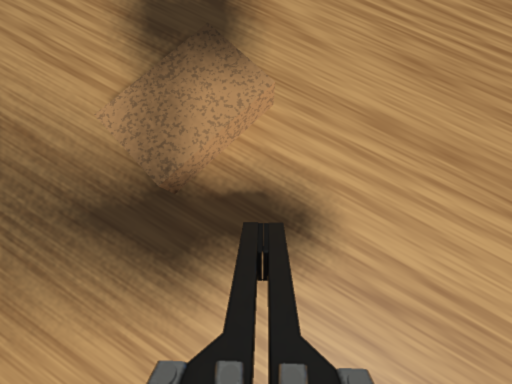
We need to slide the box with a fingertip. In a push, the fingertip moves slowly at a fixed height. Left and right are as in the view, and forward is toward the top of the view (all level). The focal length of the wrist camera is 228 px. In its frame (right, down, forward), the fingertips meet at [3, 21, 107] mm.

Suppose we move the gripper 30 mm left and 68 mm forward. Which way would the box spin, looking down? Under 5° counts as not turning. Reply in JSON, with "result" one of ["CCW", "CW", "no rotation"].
{"result": "CCW"}

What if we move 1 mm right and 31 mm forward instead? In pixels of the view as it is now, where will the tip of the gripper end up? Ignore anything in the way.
[264, 174]
